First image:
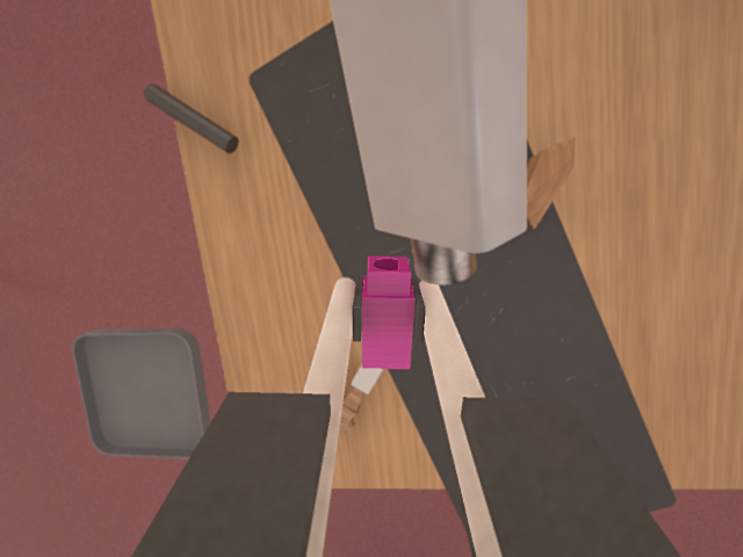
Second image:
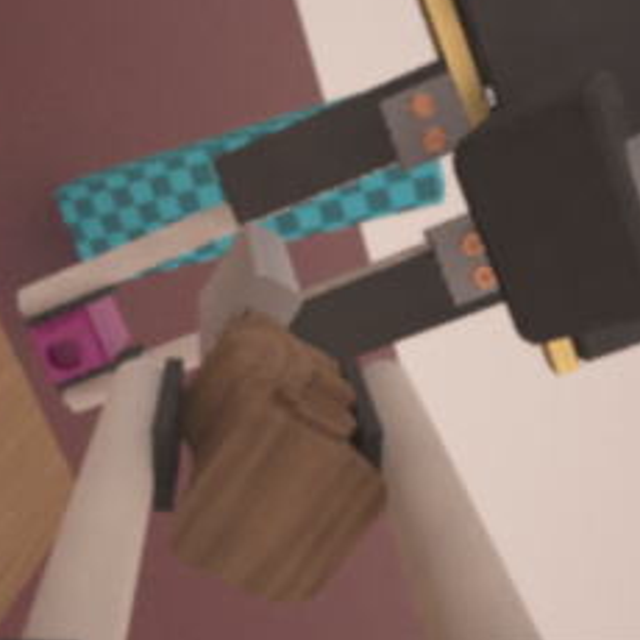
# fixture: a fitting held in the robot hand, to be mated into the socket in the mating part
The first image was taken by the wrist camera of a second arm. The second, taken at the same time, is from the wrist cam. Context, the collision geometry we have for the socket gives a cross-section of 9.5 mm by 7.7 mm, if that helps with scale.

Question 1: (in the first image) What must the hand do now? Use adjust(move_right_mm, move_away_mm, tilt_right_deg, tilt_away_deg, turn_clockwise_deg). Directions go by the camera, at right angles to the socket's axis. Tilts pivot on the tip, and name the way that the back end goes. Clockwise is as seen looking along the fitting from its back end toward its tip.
adjust(-11.4, 50.6, 12, 2, 36)
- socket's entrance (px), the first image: (388, 263)
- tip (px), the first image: (445, 271)
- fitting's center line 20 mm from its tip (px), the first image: (429, 124)
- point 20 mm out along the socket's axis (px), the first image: (390, 198)
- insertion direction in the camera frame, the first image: [-0.01, 0.90, 0.43]
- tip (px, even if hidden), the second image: (238, 262)
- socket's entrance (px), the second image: (63, 352)
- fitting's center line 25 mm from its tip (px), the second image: (245, 304)
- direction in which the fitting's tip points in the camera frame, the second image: [-0.02, -0.41, 0.91]
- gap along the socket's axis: 20.3 mm
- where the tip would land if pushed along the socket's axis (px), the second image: (243, 249)
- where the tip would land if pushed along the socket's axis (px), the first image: (433, 378)
